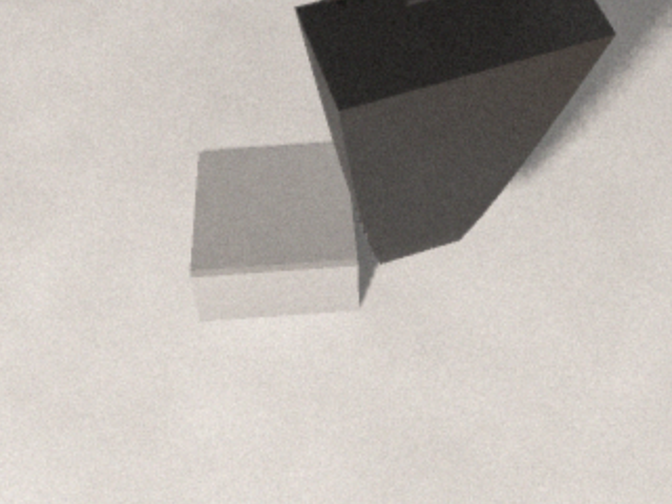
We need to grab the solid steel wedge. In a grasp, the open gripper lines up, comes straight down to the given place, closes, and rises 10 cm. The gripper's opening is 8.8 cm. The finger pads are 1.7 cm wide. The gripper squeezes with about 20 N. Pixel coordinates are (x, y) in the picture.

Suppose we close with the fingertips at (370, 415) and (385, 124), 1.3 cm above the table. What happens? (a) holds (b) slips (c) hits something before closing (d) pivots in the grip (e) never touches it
b
